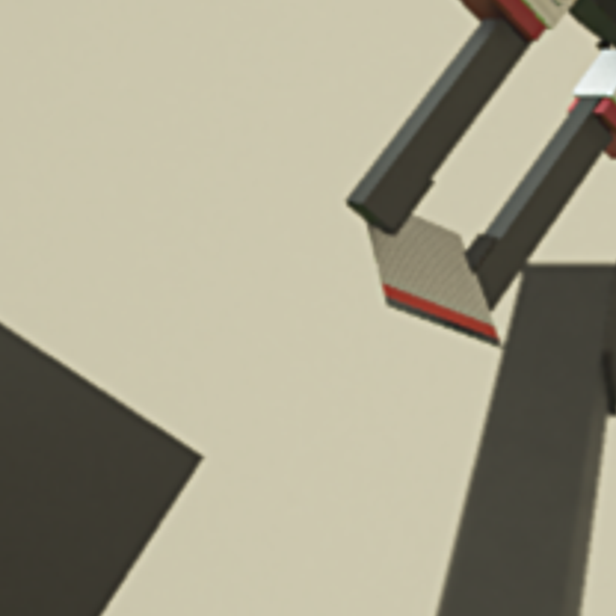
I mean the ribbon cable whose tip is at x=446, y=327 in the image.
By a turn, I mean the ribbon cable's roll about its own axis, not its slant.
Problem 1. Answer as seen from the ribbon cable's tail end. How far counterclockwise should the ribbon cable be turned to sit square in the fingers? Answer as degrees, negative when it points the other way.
+18
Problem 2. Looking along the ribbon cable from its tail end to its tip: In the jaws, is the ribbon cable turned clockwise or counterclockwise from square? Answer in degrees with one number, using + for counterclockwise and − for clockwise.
-18
